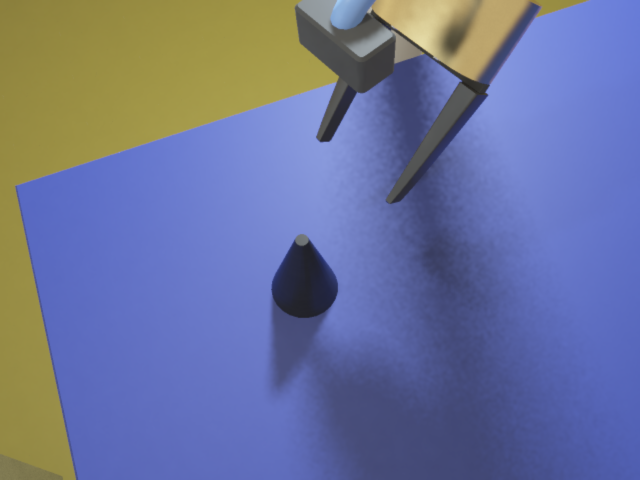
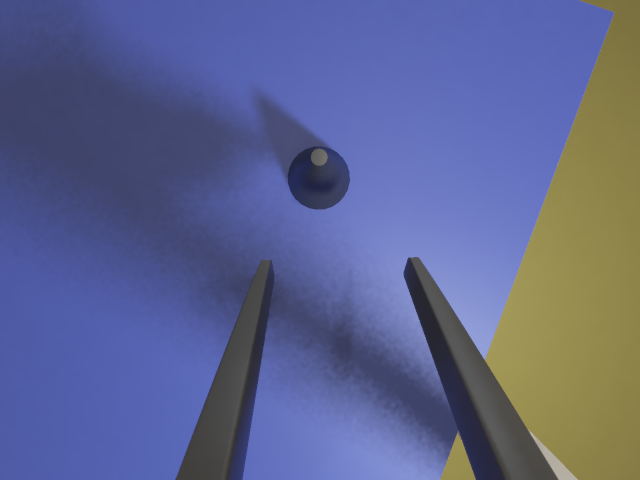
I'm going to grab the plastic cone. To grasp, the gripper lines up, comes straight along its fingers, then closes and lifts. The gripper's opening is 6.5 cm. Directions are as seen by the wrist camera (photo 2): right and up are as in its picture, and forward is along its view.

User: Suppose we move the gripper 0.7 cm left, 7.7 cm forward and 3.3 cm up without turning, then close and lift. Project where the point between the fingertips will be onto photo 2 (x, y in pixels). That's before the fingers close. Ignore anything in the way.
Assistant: (322, 215)

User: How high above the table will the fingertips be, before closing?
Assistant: 1.4 cm

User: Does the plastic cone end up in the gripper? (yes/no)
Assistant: no

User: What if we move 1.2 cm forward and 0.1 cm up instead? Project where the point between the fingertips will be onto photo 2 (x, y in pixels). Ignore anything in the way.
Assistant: (337, 261)
